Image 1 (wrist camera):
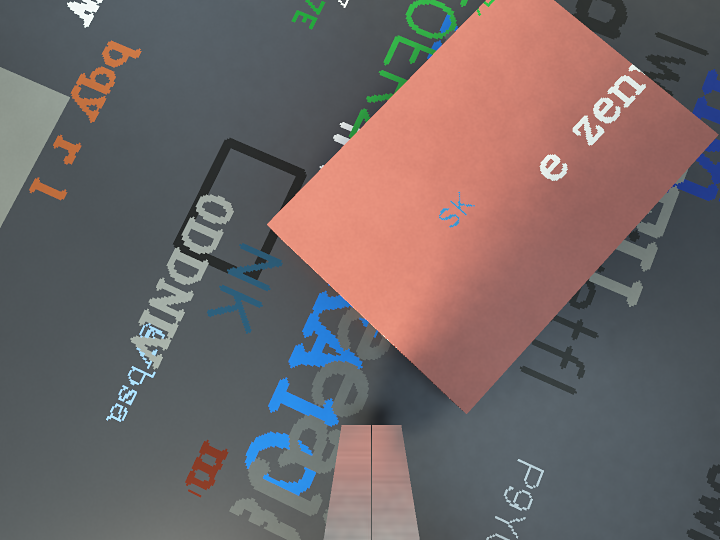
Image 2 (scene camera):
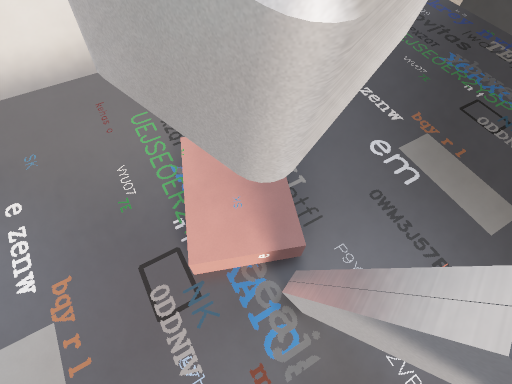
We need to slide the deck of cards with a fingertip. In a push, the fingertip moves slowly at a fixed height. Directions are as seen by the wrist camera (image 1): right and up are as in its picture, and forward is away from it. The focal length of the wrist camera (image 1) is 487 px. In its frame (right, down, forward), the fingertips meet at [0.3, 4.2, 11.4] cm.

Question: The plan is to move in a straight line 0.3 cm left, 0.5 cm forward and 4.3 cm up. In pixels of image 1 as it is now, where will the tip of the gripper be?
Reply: [356, 265]

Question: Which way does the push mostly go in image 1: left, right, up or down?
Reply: up

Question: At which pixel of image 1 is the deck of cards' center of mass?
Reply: [484, 190]

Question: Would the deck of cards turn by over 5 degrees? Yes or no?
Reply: Yes
